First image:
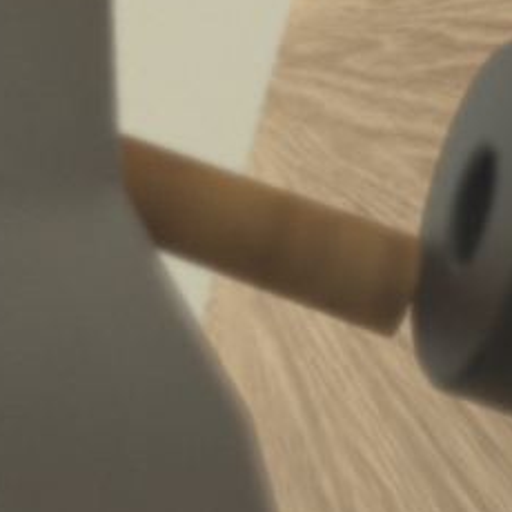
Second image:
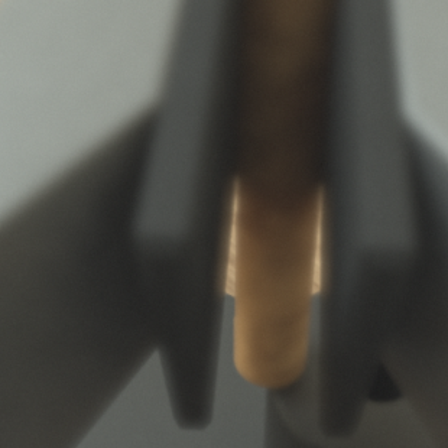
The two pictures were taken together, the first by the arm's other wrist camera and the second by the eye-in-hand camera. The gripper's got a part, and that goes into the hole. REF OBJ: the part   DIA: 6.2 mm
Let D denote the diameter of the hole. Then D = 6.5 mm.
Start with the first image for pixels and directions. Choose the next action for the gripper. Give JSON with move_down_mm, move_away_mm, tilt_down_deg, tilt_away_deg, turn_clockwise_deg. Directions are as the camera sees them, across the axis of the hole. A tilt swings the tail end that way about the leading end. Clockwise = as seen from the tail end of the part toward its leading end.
{"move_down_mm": -5.4, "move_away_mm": -7.6, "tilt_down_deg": 2, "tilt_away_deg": -1, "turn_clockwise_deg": 0}
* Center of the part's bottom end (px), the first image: (401, 286)
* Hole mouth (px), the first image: (470, 205)
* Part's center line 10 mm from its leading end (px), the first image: (233, 225)
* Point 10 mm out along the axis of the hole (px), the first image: (280, 146)
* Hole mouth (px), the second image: (377, 365)
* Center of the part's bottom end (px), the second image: (270, 356)
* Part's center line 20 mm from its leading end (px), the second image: (279, 173)
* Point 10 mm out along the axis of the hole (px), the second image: (391, 286)
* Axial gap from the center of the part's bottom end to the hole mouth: 0 mm
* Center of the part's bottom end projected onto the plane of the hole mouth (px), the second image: (270, 359)
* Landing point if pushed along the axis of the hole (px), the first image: (410, 289)
